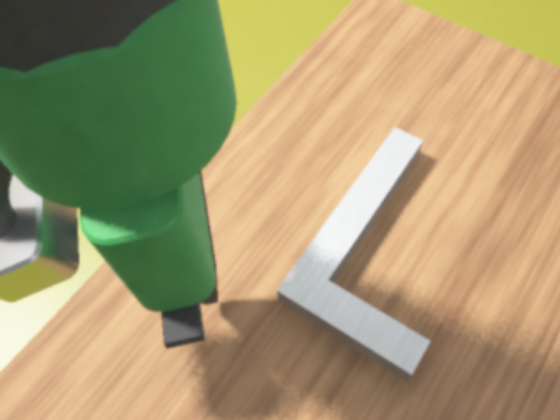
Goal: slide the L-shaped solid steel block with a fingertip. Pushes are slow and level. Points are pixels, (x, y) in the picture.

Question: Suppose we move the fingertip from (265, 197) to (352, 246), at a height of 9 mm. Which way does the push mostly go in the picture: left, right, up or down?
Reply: right

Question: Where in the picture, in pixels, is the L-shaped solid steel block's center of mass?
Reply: (358, 250)

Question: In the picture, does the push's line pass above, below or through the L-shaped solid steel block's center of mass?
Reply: Through it

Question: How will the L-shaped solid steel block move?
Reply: It slides along with almost no turn.
